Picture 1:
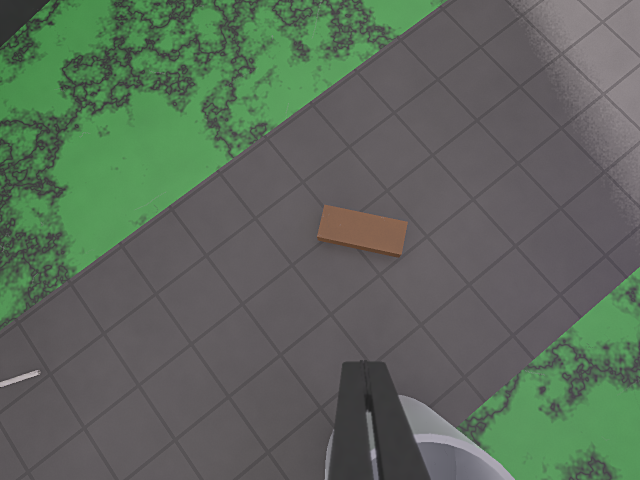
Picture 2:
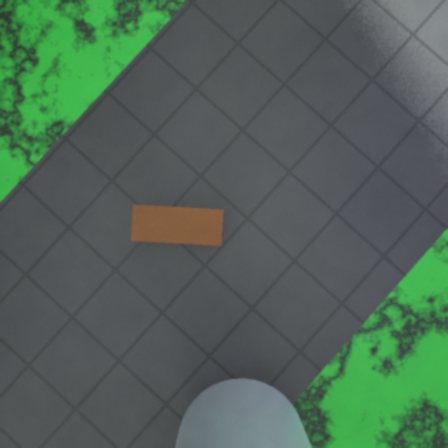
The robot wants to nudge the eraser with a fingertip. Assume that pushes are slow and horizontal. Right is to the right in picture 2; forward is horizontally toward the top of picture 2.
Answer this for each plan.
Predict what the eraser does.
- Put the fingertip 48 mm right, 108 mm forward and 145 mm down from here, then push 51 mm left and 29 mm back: It slides, and turns clockwise by about 30° (seen from above).
